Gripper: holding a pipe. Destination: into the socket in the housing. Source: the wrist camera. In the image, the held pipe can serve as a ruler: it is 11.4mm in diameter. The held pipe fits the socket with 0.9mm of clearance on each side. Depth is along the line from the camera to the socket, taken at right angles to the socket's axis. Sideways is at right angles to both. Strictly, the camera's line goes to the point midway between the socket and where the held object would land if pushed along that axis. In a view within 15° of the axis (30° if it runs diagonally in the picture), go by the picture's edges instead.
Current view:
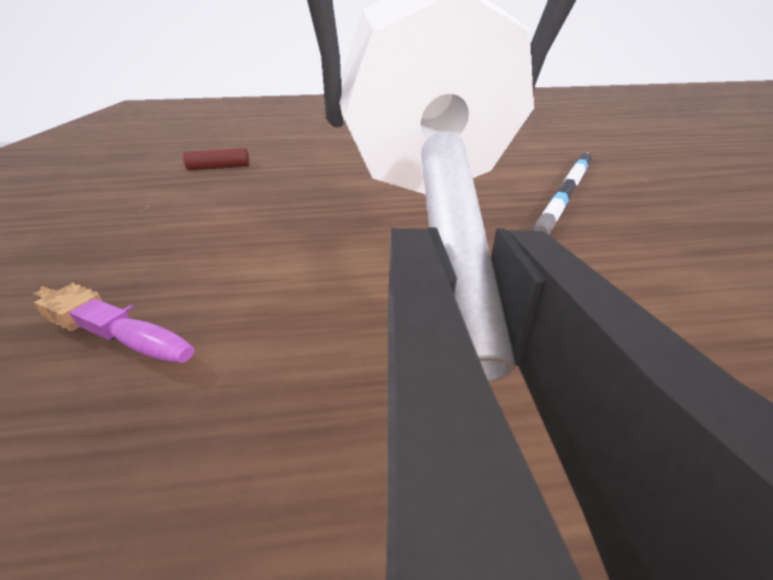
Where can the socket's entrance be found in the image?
(444, 119)
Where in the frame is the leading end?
(442, 151)
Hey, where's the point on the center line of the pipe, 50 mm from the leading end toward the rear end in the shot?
(471, 317)
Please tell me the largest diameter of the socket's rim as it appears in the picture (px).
54 px
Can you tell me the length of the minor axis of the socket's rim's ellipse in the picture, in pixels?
44 px
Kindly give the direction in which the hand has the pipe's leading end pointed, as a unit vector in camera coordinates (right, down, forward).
[-0.02, -0.81, 0.58]
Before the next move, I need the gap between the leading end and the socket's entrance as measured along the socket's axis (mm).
8.5 mm
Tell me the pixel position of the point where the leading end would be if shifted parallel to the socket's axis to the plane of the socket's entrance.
(434, 135)
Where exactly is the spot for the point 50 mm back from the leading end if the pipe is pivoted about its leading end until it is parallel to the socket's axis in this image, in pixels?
(521, 298)
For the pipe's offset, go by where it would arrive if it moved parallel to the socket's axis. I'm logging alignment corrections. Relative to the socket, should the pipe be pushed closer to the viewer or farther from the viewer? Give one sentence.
It should be pushed closer to the viewer.
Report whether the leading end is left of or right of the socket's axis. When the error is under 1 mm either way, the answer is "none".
left
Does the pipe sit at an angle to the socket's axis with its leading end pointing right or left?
right
